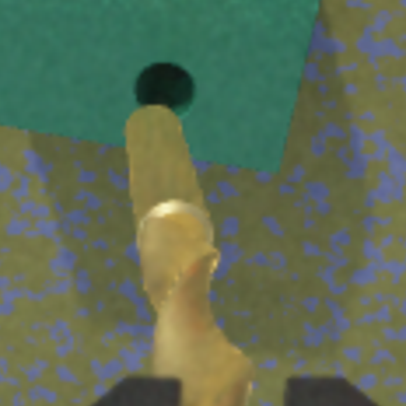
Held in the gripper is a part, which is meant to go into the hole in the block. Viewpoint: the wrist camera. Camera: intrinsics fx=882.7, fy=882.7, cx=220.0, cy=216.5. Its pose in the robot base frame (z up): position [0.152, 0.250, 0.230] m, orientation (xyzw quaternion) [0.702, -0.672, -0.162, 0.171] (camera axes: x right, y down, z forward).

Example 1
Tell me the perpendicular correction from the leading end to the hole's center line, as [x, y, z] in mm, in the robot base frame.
[-1.3, -0.9, 0.0]
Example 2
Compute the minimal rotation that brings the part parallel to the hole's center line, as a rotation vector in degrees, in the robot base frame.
[-7, -4, 0]
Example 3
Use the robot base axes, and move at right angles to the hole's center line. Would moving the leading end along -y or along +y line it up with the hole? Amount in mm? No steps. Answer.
0.9 mm -y
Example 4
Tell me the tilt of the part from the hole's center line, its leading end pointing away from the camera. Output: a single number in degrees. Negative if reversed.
5
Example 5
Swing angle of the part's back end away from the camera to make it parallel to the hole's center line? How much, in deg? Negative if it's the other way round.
5
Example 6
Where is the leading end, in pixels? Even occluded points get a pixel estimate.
x=152, y=130
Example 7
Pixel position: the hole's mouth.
x=164, y=92
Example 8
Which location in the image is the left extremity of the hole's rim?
x=135, y=87
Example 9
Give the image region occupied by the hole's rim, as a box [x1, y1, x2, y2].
[135, 63, 194, 120]
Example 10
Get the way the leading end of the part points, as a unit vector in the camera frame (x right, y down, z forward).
[-0.13, -0.40, 0.91]
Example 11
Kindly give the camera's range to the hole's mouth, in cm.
20.1 cm
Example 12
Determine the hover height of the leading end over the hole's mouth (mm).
26.4
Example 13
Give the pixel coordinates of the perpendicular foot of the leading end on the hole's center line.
x=157, y=136
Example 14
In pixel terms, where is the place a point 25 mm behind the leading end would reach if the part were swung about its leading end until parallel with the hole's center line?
x=143, y=184
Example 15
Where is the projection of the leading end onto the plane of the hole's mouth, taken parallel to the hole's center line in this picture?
x=160, y=87
